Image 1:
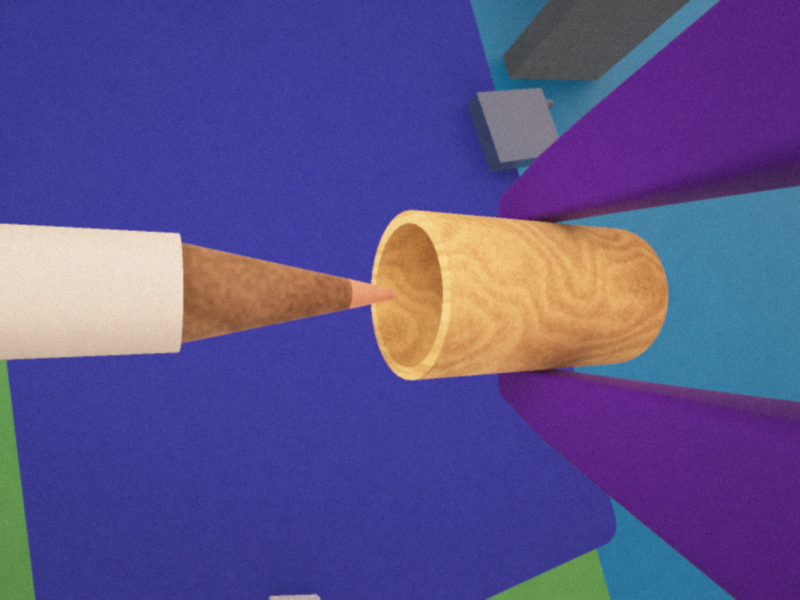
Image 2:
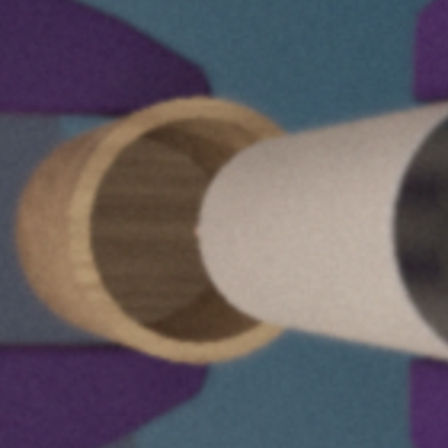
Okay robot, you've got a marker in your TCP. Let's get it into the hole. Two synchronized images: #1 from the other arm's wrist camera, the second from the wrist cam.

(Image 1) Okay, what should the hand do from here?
It's lined up and straight, so push it straight in.

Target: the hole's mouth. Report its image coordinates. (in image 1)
[405, 295]

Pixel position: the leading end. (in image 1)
[393, 294]

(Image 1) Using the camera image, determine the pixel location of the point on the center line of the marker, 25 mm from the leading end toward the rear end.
[236, 293]

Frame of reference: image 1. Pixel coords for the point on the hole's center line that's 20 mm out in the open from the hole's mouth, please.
[286, 294]

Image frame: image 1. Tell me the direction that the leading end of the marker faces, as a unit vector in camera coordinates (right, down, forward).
[0.89, 0.00, 0.46]

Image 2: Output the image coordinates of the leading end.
[203, 231]

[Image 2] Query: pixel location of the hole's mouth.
[200, 230]

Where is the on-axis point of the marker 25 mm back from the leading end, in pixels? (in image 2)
[267, 231]

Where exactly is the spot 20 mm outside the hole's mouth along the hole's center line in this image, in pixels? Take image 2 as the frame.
[248, 229]

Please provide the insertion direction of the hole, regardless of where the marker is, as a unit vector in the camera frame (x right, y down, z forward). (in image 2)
[-0.17, 0.01, 0.99]

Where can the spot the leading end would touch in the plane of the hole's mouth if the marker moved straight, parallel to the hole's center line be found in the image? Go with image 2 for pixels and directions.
[198, 231]

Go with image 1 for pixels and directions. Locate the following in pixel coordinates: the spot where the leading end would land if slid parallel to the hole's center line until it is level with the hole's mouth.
[405, 294]
